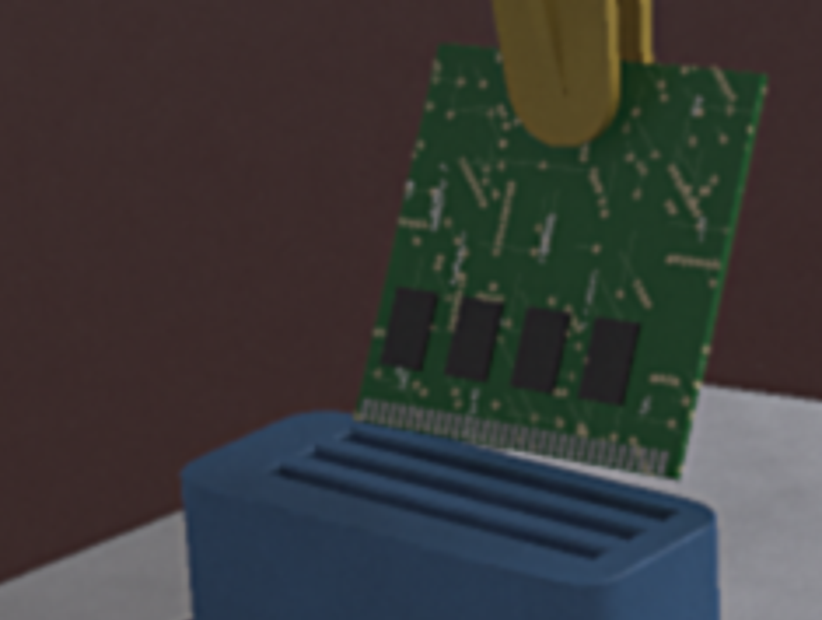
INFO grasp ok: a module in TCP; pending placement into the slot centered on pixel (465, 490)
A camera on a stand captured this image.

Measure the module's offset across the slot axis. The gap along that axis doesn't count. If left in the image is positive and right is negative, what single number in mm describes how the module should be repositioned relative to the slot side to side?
+7.7 mm

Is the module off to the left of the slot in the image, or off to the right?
It's off to the right.

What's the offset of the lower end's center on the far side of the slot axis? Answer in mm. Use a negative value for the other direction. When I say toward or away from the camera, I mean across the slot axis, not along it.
-7.5

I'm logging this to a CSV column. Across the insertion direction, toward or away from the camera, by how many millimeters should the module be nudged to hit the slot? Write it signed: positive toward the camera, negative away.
-7.5

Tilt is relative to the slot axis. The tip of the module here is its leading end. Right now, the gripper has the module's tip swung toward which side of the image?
Left

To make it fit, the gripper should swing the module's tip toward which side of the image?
Right

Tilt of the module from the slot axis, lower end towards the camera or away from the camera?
towards

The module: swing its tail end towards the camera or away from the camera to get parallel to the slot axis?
towards
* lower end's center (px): (511, 450)
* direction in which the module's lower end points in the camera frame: [-0.22, 0.97, -0.11]
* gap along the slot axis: 9.7 mm
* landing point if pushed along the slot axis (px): (513, 505)
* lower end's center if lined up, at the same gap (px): (462, 435)
